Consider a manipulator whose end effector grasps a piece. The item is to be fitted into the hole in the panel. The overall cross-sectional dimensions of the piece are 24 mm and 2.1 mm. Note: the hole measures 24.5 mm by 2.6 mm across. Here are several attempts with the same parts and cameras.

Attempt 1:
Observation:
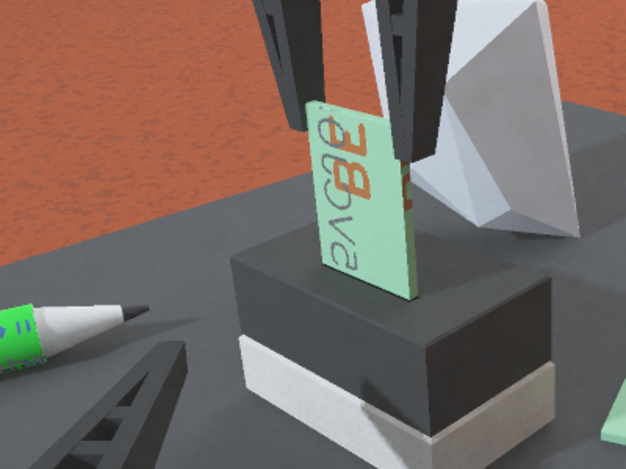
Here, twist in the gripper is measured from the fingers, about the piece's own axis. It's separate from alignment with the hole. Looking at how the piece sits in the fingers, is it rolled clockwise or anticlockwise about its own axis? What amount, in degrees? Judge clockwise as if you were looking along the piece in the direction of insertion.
0.0°
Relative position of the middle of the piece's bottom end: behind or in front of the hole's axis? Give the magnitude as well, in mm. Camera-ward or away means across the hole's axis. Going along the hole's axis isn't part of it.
0.0 mm
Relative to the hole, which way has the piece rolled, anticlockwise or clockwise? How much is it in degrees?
0.0°
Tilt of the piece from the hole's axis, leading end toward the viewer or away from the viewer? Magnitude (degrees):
0.0°
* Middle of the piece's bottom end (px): (368, 279)
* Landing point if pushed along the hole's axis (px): (368, 280)

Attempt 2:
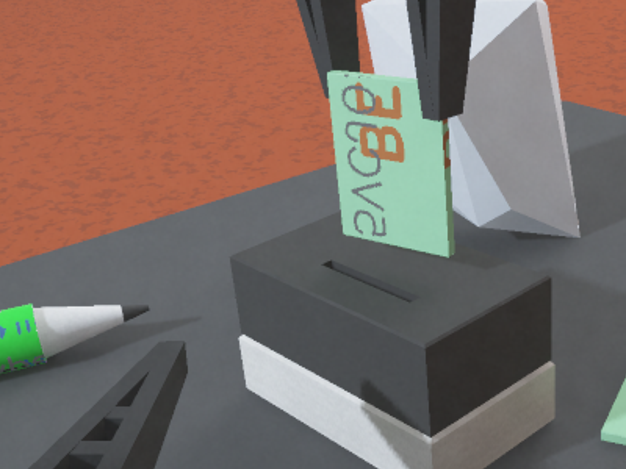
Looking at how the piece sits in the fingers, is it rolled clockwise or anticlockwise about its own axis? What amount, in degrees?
14.7° anticlockwise
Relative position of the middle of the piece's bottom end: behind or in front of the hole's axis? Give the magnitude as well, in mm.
4.9 mm behind
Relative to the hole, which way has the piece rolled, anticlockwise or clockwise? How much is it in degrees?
11.9° anticlockwise
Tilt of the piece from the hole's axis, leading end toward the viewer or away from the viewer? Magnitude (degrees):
0.1° toward
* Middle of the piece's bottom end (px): (397, 244)
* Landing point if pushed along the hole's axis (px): (399, 266)

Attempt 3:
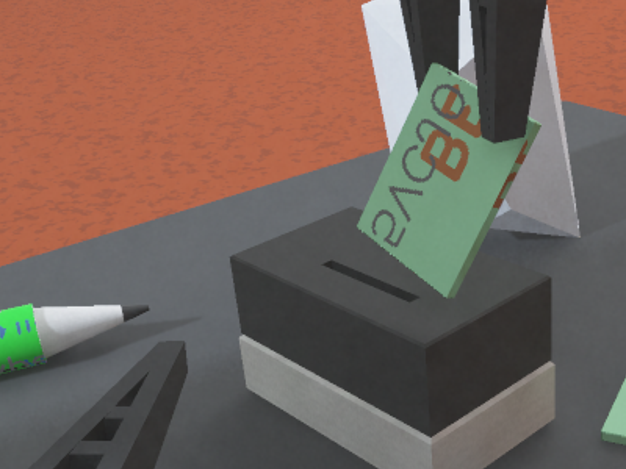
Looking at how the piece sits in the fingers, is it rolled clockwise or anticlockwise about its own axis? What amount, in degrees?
20.4° anticlockwise
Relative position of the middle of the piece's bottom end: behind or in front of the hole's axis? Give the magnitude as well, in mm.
10.7 mm in front
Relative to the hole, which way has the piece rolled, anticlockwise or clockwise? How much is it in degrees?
0.6° clockwise
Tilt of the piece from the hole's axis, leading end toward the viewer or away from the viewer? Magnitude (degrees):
5.3° toward
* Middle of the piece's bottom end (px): (403, 261)
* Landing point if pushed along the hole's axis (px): (406, 304)

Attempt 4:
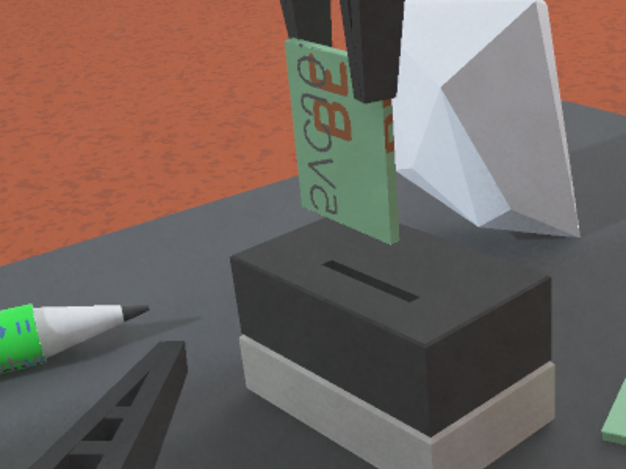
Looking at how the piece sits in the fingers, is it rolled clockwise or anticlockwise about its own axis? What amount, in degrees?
17.5° anticlockwise
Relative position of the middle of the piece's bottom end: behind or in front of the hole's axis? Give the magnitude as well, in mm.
0.8 mm behind
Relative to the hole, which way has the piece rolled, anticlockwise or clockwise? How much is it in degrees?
0.8° anticlockwise
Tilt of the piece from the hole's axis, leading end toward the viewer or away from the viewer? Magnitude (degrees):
3.3° away
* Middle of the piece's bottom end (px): (348, 223)
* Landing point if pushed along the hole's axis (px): (354, 279)

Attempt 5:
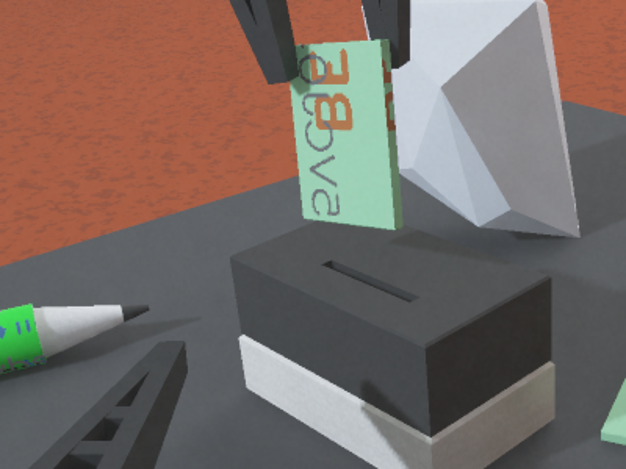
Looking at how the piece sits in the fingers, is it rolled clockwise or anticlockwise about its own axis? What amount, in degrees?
22.3° clockwise
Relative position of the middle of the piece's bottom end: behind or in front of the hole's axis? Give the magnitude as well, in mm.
0.5 mm behind
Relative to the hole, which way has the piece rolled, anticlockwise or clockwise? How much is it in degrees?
3.3° anticlockwise
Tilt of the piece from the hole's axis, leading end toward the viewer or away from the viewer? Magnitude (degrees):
11.6° toward
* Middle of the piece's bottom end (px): (351, 223)
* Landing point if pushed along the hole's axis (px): (356, 280)
